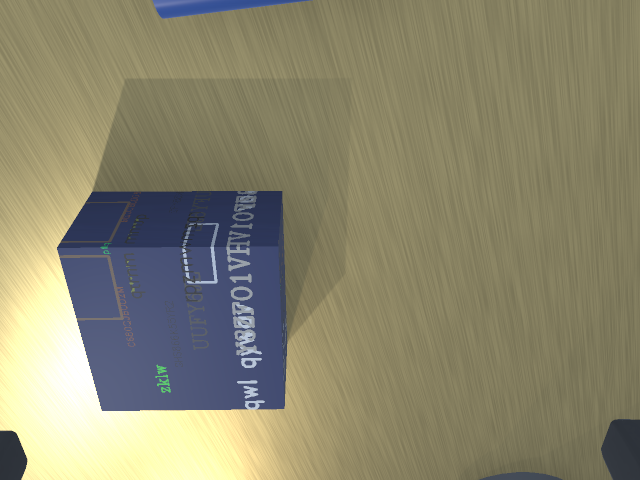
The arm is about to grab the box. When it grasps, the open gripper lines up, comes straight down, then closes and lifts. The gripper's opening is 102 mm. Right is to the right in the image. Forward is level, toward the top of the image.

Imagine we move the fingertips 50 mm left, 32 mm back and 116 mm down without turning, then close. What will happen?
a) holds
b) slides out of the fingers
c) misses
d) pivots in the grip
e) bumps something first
a

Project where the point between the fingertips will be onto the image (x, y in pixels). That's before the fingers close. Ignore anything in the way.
[175, 238]

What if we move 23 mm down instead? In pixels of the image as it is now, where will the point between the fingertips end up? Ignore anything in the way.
[314, 349]

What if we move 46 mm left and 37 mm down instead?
[109, 309]

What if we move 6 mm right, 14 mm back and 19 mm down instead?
[342, 411]

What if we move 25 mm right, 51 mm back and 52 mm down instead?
[398, 411]

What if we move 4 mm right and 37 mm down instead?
[331, 306]
